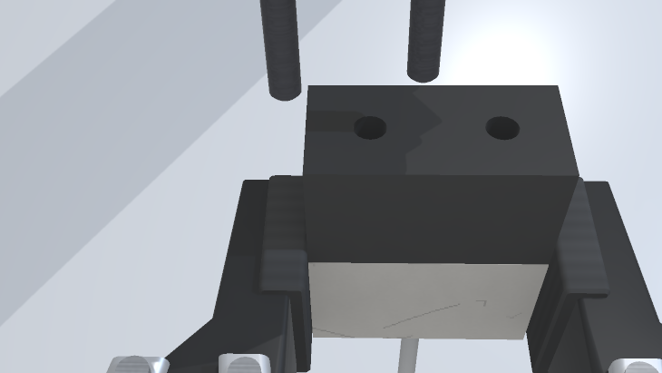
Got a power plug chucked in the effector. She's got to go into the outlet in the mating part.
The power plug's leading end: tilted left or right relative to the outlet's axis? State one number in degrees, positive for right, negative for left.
1.1
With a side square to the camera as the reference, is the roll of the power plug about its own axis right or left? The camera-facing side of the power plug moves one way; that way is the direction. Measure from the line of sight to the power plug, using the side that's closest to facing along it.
right
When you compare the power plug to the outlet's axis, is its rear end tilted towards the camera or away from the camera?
away
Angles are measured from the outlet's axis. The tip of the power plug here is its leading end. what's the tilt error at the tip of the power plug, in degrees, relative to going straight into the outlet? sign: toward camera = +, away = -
+4.6°
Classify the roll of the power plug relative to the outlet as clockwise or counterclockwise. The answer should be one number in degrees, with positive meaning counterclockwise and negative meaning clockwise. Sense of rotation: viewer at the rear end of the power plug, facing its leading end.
11.7
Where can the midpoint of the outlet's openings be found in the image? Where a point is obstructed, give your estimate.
(436, 127)
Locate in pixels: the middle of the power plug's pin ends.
(354, 84)
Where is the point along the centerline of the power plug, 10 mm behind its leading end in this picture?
(354, 17)
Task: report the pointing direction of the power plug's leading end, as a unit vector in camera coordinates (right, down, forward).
[0.03, 0.67, 0.74]
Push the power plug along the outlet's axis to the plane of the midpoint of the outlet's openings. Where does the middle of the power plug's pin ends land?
(354, 128)
